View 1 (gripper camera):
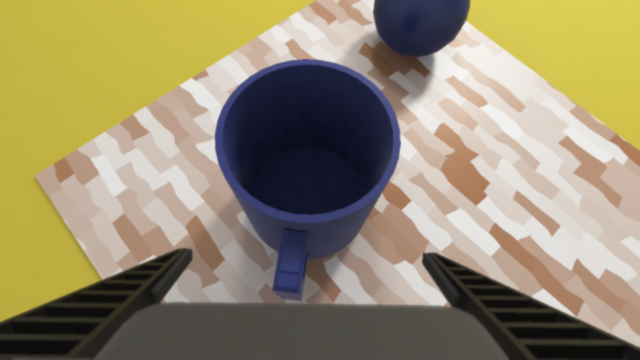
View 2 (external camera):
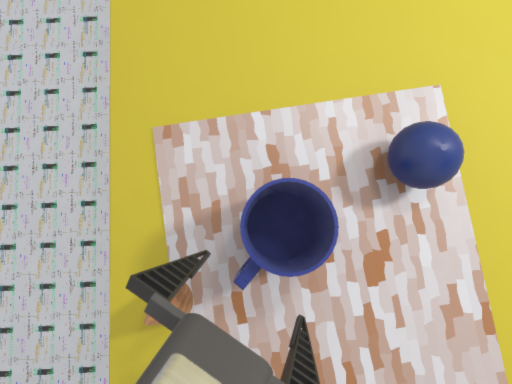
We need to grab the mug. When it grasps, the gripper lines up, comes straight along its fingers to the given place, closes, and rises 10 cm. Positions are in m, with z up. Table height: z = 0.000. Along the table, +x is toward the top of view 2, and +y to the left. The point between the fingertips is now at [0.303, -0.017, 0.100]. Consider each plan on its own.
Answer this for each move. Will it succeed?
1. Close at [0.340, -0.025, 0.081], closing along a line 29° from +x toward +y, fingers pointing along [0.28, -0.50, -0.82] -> Yes.
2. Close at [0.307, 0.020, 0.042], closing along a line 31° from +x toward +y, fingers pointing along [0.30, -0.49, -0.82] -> No.
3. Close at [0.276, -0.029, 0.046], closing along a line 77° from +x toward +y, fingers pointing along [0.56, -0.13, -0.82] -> No.
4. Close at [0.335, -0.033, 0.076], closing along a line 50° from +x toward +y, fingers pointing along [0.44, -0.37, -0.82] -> Yes.
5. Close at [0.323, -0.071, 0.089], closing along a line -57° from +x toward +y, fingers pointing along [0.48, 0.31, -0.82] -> No.
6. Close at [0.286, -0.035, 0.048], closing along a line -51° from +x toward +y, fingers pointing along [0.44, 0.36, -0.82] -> No.
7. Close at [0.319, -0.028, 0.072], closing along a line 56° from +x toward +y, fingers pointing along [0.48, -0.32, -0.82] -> Yes.
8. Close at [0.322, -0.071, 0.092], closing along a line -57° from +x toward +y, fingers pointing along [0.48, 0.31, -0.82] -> No.
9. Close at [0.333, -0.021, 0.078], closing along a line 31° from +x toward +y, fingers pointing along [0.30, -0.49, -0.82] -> Yes.
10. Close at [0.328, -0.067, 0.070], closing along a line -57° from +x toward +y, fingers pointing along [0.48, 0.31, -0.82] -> No.
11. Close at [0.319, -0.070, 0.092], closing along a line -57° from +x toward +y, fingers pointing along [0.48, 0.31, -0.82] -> No.
